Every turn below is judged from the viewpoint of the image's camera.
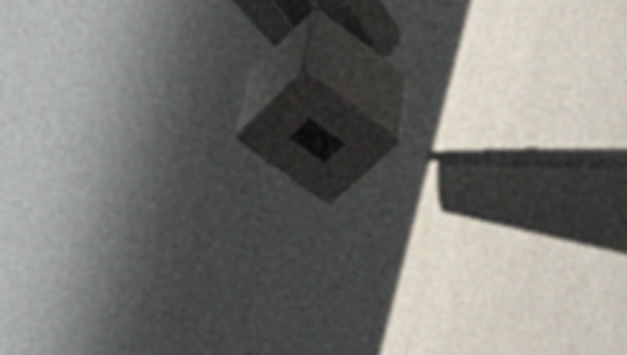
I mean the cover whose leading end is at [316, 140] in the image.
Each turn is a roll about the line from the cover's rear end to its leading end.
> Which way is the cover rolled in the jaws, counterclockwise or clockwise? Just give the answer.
Clockwise
